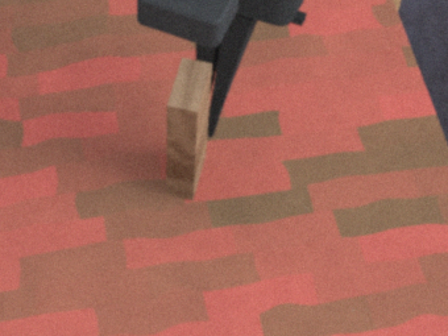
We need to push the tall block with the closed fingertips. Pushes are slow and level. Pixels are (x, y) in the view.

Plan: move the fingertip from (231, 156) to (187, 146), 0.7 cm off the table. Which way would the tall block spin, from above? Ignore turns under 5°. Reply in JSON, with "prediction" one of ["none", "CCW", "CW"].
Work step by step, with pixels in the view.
In the view, it goes mostly left.
The center of mass is at (187, 132). Projected to the push's height, it's at (186, 169).
The push's line passes above the center of mass.
Pushing left, above the center of mass, turns it counterclockwise.
Answer: {"prediction": "CCW"}
